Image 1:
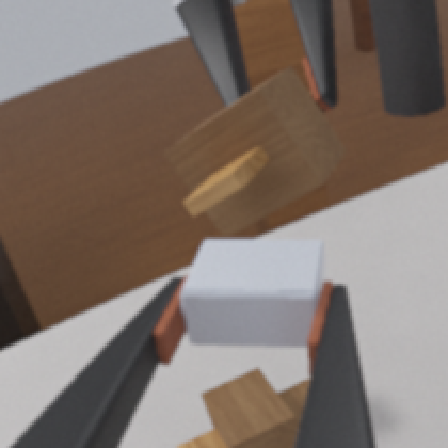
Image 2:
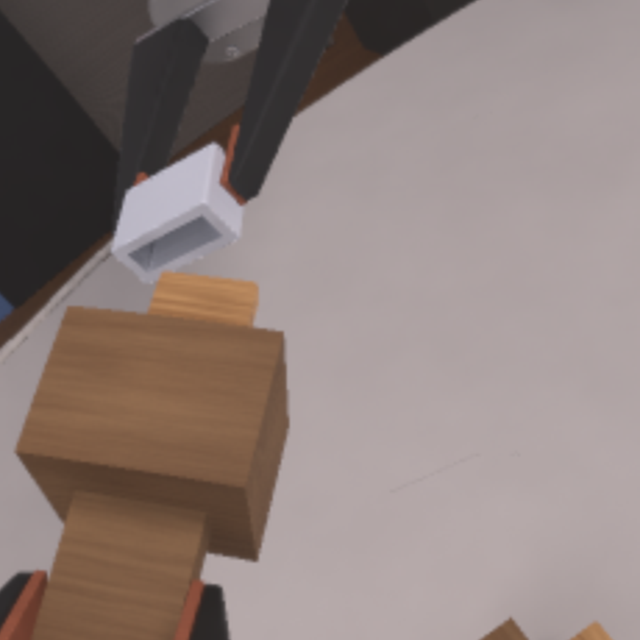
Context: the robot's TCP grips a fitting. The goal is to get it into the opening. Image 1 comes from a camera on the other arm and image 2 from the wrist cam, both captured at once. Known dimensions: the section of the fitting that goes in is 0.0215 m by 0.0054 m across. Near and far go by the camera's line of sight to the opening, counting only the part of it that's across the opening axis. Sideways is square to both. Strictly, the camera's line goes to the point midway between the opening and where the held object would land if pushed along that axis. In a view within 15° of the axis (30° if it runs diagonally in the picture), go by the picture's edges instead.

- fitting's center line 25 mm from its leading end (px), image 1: [242, 165]
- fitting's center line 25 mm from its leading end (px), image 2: [182, 378]
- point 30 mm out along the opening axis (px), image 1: [280, 213]
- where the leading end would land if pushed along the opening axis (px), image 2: [224, 197]
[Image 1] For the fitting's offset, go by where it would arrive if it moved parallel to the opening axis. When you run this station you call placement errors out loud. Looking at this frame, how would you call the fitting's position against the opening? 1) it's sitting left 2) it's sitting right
1
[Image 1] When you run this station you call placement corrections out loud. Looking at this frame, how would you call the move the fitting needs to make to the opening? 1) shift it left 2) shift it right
2
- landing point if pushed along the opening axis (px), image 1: [187, 244]
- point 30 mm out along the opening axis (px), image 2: [157, 331]
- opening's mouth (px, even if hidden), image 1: [265, 264]
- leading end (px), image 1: [212, 195]
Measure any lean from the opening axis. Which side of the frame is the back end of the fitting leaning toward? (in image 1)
Right
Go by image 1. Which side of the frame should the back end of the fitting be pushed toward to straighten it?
Left
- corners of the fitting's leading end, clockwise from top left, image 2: [164, 271], [256, 282], [258, 296], [167, 285]
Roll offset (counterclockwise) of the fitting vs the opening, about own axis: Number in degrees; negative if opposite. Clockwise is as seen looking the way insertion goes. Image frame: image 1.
-32.8
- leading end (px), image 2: [211, 283]
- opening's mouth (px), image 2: [174, 245]
